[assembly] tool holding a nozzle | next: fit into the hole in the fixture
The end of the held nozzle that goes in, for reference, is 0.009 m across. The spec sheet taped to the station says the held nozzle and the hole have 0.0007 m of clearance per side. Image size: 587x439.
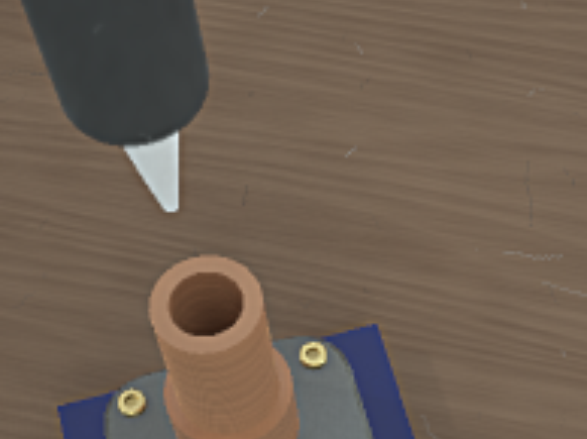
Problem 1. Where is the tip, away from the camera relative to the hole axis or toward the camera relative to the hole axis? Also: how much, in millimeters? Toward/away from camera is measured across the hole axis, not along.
Toward, 4.3 mm
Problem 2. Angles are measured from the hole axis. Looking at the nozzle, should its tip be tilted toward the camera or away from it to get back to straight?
toward
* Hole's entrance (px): x=206, y=303
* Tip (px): x=170, y=205
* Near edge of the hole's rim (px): x=214, y=335
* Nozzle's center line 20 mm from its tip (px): x=140, y=104
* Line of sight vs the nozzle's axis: 32°
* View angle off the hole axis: 33°
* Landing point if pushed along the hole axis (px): x=205, y=331
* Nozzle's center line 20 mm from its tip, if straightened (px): x=139, y=91
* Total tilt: 5°
